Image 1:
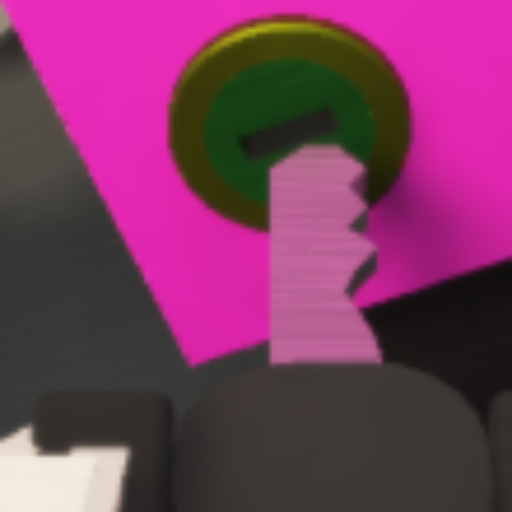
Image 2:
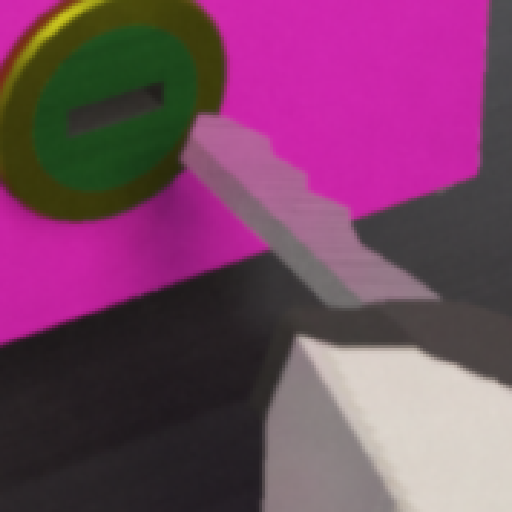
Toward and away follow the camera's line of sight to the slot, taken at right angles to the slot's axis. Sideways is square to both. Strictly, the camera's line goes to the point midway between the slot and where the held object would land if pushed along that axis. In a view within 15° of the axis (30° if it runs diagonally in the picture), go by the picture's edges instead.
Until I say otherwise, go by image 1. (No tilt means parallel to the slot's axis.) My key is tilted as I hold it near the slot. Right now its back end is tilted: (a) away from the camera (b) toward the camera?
a
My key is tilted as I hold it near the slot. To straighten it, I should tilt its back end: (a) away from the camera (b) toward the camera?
b
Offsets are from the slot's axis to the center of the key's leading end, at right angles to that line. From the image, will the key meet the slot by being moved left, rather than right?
Yes
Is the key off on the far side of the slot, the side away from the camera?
No
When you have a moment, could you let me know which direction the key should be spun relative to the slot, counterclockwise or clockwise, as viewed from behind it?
Counterclockwise
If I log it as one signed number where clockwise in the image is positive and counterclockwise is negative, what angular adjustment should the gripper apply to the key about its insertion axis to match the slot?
-22°
